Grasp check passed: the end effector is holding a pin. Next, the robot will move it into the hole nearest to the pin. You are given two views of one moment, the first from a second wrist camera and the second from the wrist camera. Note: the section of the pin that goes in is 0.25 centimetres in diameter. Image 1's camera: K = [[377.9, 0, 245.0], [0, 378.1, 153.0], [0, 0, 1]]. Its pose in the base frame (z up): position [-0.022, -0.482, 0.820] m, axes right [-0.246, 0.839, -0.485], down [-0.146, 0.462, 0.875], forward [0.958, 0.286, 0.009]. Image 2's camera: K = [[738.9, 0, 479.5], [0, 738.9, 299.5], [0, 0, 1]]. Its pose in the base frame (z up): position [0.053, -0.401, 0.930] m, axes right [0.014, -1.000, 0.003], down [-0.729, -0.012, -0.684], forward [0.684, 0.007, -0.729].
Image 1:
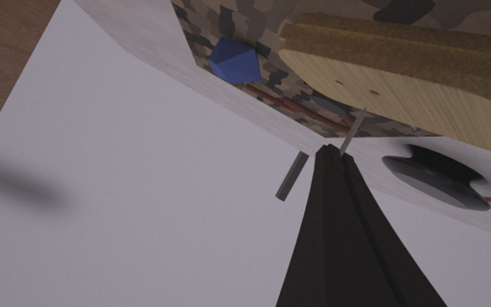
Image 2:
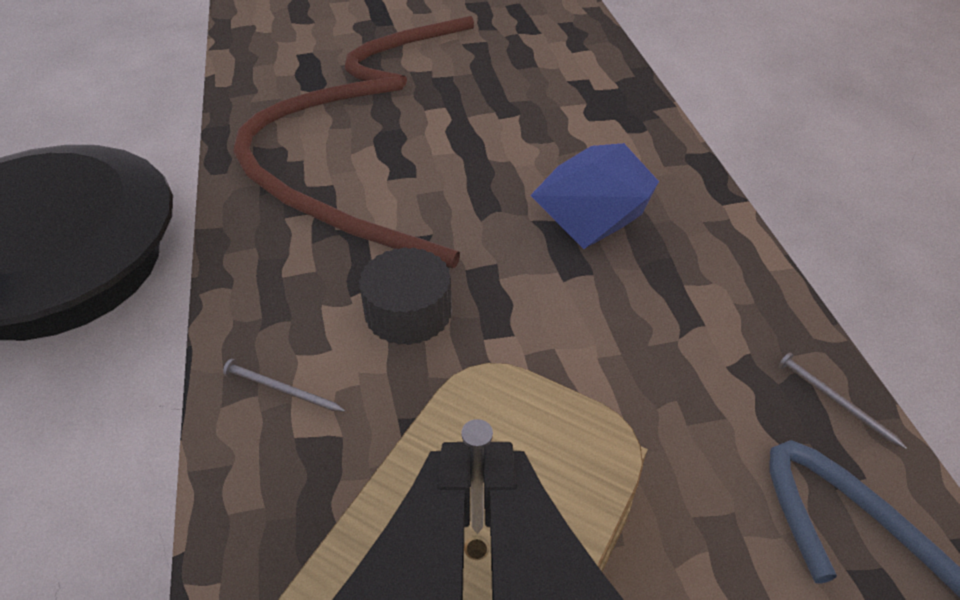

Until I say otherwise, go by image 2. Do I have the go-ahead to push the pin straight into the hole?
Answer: Yes. It's lined up and straight, so push it straight in.
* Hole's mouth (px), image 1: (374, 93)
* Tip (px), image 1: (366, 107)
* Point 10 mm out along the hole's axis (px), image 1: (363, 113)
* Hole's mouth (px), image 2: (476, 547)
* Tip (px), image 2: (477, 533)
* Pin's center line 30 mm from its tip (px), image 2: (477, 460)
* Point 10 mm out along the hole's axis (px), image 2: (476, 527)
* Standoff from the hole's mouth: 7.0 mm
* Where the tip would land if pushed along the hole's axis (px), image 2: (477, 547)
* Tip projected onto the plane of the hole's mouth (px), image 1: (374, 93)
